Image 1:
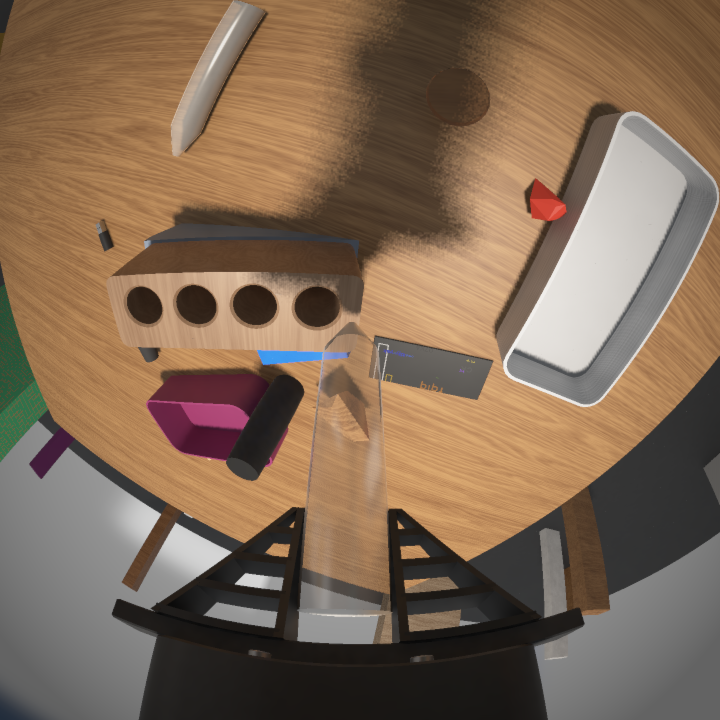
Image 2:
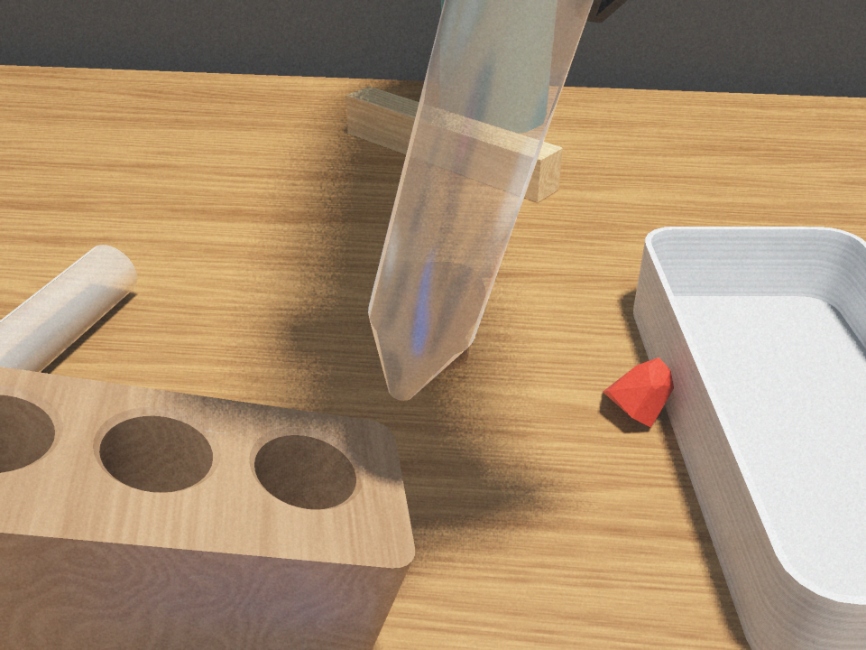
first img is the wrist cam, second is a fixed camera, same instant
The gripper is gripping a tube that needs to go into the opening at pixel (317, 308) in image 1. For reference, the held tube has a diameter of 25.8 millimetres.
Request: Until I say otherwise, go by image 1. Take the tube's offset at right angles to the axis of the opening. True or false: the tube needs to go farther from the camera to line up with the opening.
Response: True
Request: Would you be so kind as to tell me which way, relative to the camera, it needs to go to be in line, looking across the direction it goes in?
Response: Away from the camera
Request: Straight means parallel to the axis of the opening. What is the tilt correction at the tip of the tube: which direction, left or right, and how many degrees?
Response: Left, 6°
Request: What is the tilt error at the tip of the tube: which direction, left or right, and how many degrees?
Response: Right, 6°
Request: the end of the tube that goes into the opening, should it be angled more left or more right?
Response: left
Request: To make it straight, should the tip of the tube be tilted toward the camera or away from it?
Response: The tip should be tilted 4° away from the camera.
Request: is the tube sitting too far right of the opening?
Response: yes
